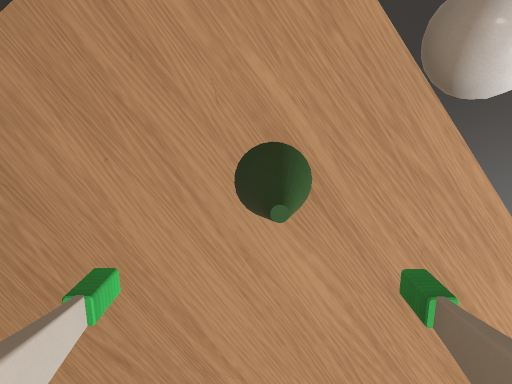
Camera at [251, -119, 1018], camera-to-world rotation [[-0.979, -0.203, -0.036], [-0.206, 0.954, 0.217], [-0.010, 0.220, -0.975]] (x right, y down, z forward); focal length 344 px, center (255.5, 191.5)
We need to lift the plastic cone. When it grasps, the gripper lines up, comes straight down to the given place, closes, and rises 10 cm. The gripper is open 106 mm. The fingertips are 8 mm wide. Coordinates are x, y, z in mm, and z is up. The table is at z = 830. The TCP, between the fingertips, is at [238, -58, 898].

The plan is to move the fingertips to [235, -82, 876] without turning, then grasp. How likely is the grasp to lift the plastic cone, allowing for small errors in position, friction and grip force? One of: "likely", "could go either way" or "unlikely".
likely

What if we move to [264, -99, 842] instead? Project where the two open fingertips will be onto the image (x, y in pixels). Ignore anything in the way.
[121, 148] and [330, 148]

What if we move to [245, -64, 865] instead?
[133, 234] and [360, 235]
